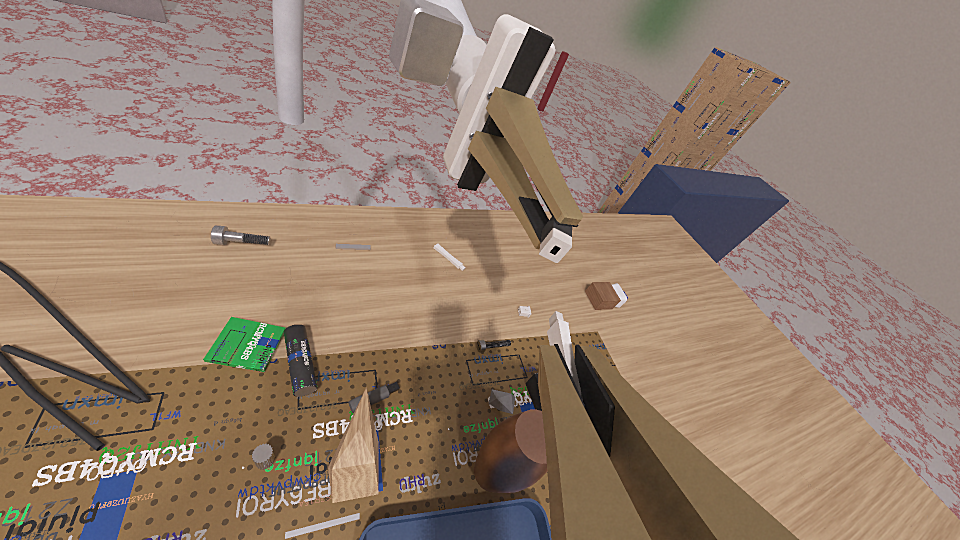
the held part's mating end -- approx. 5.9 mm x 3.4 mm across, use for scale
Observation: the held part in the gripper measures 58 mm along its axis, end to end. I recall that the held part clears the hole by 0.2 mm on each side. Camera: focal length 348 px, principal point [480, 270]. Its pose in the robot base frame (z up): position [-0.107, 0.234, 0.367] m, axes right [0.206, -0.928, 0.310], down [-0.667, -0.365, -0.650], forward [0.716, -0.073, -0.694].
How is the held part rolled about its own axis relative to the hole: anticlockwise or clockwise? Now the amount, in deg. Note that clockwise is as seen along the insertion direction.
Hard to tell from this view: probably between 6° clockwise and 23° anticlockwise. I'd look again from closer, or from another side.
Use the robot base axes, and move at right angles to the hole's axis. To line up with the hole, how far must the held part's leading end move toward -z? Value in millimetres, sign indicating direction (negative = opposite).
0
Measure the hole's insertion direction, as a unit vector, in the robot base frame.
[1.00, 0.00, -0.01]
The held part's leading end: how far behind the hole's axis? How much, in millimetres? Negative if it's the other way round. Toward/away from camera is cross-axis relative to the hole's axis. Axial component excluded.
1
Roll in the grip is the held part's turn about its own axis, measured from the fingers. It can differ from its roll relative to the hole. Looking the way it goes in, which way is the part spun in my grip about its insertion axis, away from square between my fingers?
Clockwise
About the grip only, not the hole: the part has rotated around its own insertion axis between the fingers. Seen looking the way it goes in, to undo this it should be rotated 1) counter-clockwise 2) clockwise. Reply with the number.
1
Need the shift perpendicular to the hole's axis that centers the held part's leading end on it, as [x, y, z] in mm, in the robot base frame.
[0.0, 2.3, -0.3]
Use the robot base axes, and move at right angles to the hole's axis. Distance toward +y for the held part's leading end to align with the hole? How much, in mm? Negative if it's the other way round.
2
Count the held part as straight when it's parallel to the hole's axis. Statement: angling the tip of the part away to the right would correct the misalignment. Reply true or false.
true
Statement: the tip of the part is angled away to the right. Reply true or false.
false
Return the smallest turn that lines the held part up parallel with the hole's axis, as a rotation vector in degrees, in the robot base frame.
[0, -9, -7]
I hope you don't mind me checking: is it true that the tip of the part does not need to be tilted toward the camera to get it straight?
No
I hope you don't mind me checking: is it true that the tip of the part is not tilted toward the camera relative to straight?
Yes
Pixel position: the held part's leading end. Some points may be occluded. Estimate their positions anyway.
[555, 316]
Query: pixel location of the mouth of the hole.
[555, 250]
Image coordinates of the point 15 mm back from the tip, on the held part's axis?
[559, 340]
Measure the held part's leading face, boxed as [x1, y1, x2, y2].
[548, 310, 562, 321]
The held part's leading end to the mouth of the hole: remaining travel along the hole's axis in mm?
48 mm
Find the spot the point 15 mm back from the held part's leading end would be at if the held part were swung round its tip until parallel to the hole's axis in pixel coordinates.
[553, 342]
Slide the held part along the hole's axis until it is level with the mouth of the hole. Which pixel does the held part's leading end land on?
[559, 251]
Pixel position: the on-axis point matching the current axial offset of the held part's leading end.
[550, 314]
